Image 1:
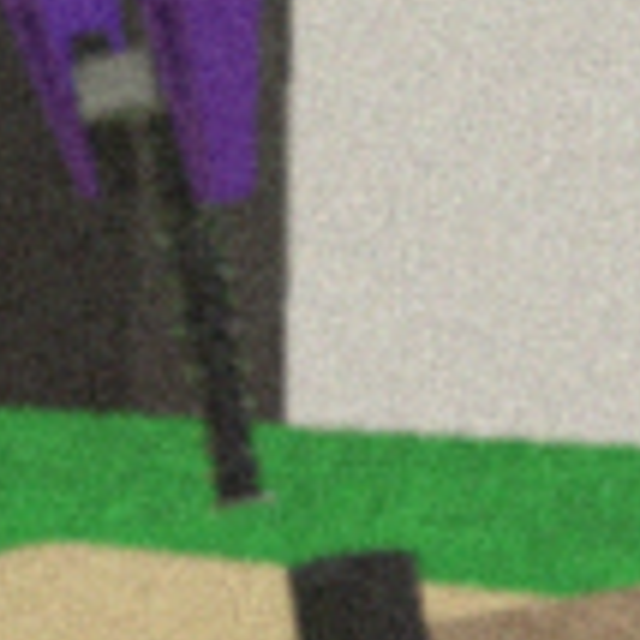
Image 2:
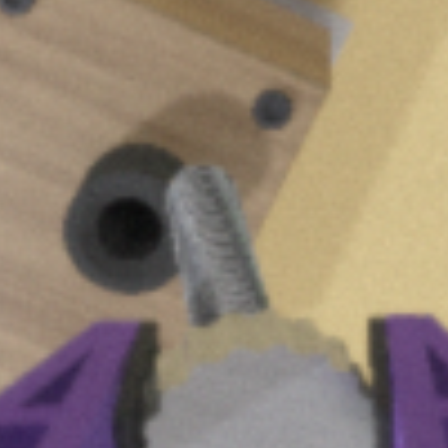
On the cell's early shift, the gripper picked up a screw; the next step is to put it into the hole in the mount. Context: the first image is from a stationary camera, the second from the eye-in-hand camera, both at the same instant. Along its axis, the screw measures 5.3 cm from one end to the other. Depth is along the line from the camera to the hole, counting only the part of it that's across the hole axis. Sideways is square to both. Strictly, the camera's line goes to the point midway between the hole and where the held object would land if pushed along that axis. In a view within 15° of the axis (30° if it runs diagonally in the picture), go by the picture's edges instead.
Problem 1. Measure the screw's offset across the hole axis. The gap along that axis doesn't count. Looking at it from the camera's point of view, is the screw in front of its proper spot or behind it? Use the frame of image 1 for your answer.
behind

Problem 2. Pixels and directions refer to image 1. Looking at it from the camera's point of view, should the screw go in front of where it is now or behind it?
front

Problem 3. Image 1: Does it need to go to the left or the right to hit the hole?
right

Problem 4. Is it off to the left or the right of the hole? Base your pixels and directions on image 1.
left

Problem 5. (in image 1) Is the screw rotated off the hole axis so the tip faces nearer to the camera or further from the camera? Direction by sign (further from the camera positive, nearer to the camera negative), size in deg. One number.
-10.6

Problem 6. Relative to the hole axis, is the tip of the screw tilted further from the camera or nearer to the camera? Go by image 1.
nearer
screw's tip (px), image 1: [242, 505]
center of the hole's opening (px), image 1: [351, 563]
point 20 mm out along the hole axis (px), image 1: [325, 396]
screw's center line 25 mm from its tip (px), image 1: [201, 294]
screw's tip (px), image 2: [201, 194]
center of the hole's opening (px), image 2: [127, 234]
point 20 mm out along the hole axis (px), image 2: [101, 299]
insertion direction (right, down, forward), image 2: [-0.02, -0.43, 0.90]
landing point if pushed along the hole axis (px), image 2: [207, 173]
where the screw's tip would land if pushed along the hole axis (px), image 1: [252, 569]
